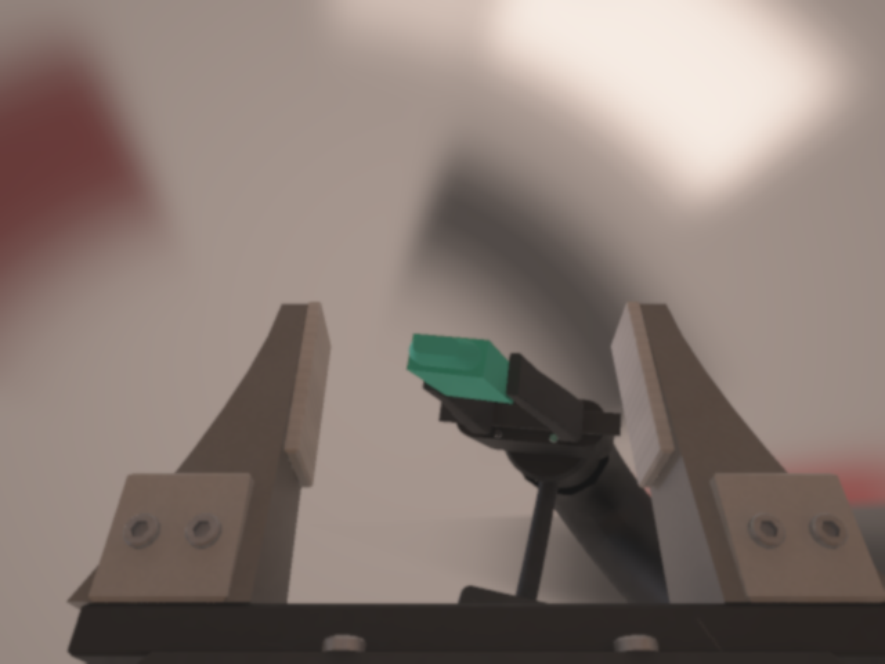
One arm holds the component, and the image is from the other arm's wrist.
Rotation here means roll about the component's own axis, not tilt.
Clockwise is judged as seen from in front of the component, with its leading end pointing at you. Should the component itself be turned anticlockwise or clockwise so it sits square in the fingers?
anticlockwise
